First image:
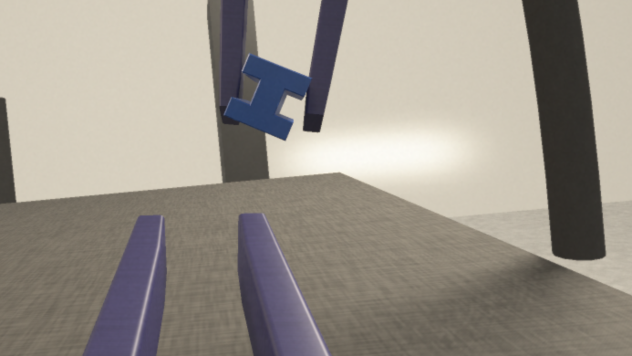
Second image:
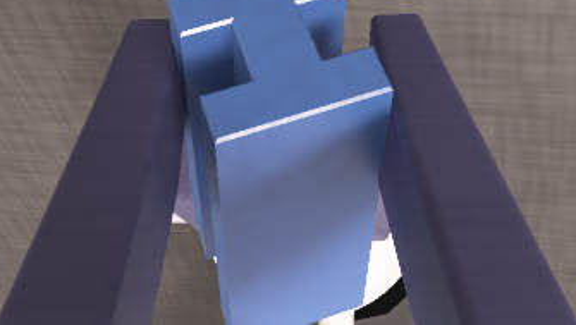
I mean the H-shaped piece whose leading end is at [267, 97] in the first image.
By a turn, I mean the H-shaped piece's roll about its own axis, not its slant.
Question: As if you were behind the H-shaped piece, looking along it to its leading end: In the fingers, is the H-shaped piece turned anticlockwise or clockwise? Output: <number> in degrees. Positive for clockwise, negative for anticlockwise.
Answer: -17
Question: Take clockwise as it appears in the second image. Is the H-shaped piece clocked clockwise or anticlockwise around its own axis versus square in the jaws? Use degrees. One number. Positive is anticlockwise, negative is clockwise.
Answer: 17
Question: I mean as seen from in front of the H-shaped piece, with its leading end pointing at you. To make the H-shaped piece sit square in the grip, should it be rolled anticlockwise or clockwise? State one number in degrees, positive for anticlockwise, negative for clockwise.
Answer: 17
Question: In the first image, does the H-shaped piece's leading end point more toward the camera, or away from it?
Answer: toward
